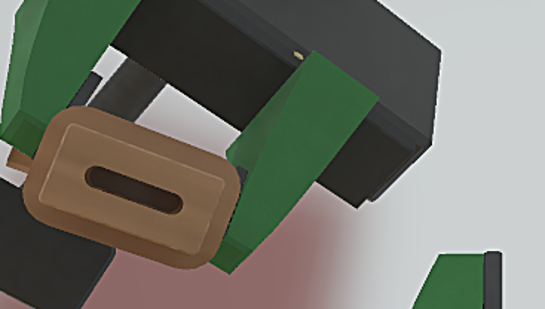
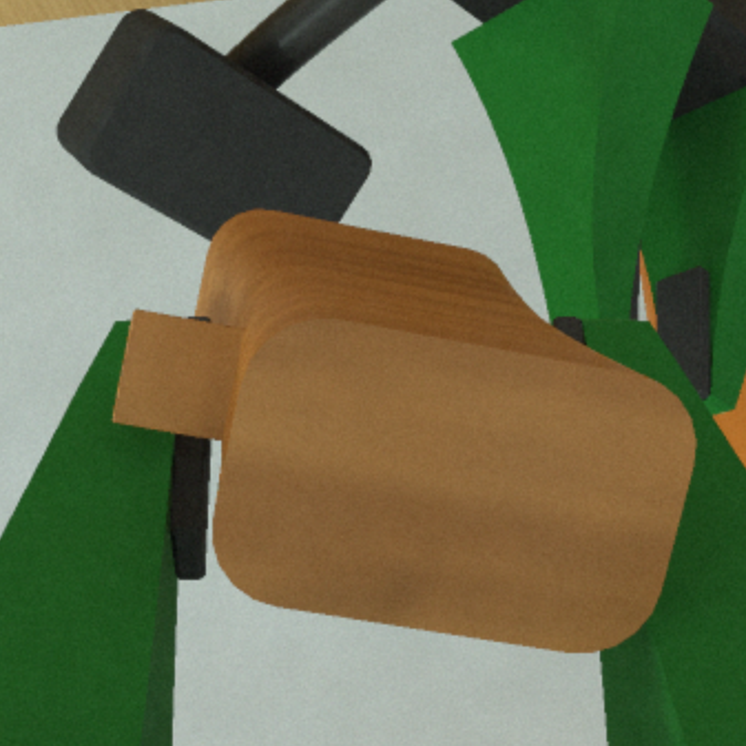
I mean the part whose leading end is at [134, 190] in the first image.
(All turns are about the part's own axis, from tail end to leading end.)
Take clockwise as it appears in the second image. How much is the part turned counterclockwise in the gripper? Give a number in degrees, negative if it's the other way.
-12
